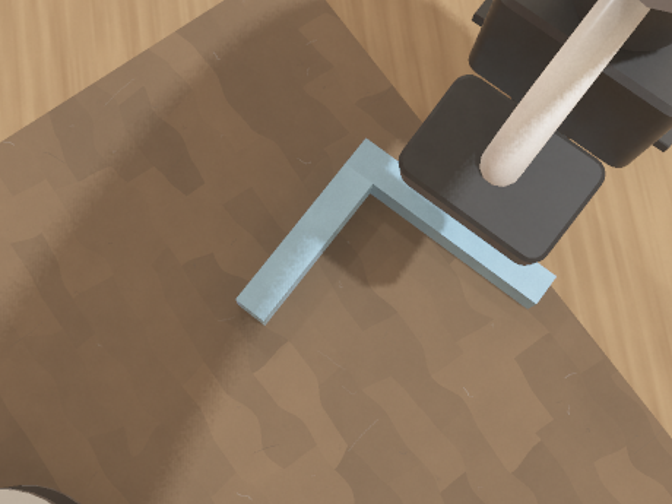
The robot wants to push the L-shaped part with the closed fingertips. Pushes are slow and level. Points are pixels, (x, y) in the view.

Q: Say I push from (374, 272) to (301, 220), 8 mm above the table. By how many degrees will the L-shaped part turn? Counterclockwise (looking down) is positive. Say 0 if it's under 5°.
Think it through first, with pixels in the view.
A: In the view, it goes mostly left.
The center of mass is at (385, 232).
The push's line passes below the center of mass.
Pushing left, below the center of mass, turns it clockwise.
Answer: -6
